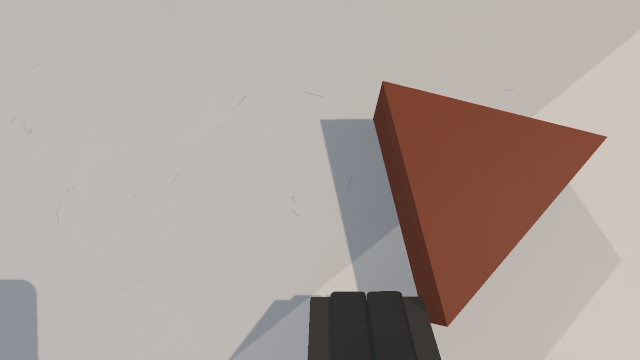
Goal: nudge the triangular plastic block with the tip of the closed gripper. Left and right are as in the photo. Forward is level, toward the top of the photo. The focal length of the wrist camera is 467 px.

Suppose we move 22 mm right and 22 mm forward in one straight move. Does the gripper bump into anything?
Yes

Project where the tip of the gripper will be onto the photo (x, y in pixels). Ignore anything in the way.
(442, 233)

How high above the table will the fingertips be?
12 mm
